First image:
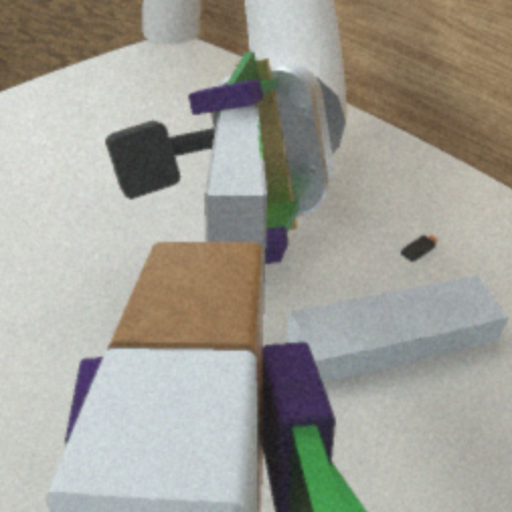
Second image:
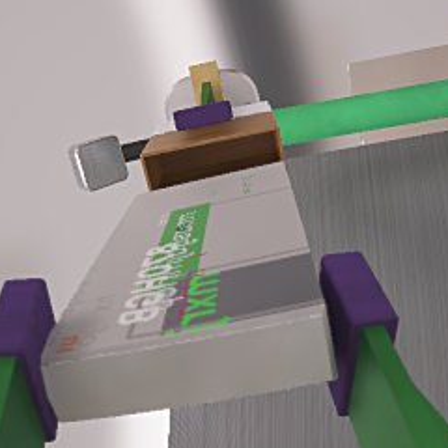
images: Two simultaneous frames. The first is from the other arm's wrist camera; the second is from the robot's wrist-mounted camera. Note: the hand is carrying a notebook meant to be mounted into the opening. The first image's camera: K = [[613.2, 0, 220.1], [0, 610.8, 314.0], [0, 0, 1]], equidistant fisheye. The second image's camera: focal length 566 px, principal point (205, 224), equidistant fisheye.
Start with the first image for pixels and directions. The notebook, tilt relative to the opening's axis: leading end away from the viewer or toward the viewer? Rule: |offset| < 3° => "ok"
ok
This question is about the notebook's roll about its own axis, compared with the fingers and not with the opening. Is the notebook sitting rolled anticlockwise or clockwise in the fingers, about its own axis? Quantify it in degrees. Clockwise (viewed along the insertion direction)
anticlockwise, 10.8°
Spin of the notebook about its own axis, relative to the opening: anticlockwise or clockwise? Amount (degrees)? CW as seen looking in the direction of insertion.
anticlockwise, 1.9°
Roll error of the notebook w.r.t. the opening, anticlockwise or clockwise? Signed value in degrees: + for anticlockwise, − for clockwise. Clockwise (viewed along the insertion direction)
+1.9
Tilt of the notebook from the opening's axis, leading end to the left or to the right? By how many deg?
right, 3.0°
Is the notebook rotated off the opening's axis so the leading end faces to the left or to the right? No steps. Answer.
right
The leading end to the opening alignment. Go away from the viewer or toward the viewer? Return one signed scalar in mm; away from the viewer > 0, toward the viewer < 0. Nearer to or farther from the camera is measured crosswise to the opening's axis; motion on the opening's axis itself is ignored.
-0.3
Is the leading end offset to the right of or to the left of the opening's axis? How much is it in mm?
right, 2.5 mm
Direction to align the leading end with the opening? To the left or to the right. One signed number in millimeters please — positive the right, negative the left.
-2.5
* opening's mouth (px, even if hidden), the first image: (213, 369)
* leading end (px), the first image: (235, 291)
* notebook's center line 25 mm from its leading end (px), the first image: (236, 252)
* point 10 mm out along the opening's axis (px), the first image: (217, 345)
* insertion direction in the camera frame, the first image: [-0.08, 0.50, -0.86]
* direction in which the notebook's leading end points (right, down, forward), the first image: [-0.03, 0.52, -0.85]
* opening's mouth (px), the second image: (213, 164)
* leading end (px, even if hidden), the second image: (214, 197)
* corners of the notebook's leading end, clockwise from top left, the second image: (139, 196), (282, 163), (290, 199), (149, 230)
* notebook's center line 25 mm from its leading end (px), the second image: (210, 218)
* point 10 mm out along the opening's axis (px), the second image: (213, 170)
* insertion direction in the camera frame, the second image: [0.04, -0.37, 0.93]
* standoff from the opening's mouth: 39.1 mm
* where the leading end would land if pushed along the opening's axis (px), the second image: (216, 168)
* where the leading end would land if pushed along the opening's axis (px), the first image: (224, 372)
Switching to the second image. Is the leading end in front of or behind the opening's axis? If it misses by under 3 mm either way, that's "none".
none
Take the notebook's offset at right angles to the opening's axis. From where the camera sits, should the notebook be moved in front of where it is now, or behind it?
in front
